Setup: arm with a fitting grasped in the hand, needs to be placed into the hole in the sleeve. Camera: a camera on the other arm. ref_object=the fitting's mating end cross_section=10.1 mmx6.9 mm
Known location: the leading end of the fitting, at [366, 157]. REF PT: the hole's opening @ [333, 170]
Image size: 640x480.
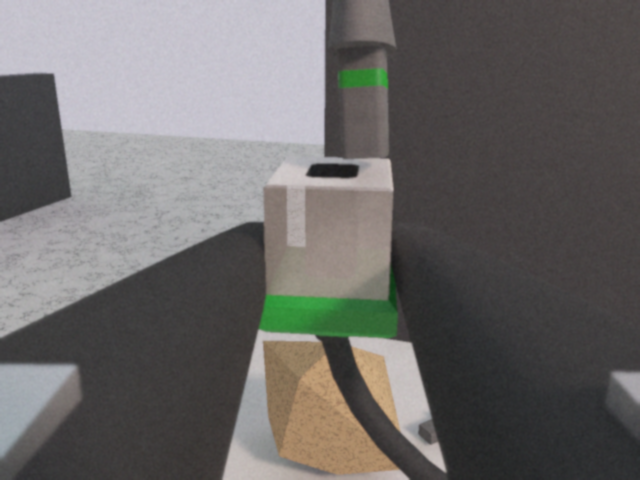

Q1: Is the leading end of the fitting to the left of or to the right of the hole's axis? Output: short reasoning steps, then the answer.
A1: Tip at [366, 157], hole at [333, 170]
Gap along the axis ≈ 2.2 mm
Pushed straight in, it lands at [365, 170]
Its miss has a component of 32.4 px to the right
Scale that way ≈ 6.17 px/mm
Offset = 32.4 / 6.17 = 5.3 mm
So: Right

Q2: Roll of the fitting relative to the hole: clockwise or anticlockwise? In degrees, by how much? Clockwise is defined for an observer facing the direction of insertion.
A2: Clockwise, 5 degrees

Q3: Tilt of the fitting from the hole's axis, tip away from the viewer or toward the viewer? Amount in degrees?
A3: Toward, 8 degrees

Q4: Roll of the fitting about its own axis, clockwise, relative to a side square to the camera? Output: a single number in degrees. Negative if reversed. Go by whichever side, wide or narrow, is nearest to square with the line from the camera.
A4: 6

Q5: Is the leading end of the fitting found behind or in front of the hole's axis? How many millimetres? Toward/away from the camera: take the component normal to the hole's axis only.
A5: Behind, 0.3 mm

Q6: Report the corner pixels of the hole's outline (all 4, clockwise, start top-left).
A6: [311, 162], [359, 163], [357, 179], [303, 177]

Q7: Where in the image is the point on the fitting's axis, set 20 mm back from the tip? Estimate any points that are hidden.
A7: [361, 26]

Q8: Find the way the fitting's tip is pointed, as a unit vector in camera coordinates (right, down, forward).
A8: [0.05, 0.98, 0.18]

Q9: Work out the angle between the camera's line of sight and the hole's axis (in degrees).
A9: 78 degrees

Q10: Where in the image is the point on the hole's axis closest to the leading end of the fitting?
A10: [333, 157]
